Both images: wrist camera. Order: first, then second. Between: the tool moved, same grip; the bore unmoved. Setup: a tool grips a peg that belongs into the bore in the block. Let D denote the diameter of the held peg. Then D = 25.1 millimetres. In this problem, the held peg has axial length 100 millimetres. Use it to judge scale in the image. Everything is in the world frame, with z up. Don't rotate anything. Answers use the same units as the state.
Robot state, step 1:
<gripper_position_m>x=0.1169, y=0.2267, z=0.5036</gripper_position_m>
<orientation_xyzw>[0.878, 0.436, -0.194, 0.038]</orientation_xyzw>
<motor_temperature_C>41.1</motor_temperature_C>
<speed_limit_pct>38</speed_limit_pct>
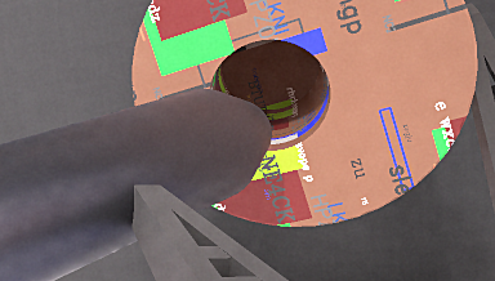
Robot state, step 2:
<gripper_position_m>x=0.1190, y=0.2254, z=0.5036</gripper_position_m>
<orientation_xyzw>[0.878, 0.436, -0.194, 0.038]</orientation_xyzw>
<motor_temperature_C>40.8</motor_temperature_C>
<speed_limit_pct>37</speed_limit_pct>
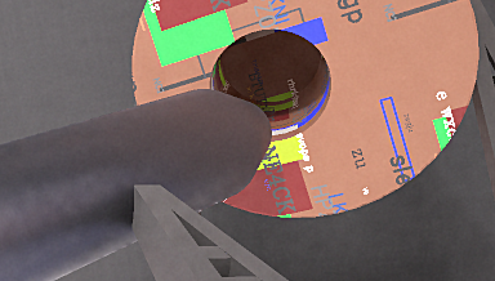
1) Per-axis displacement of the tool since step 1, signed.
x=0.0021, y=-0.0013, z=0.0000

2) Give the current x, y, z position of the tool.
x=0.1190, y=0.2254, z=0.5036

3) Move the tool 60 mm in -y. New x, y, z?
x=0.1190, y=0.1654, z=0.5036
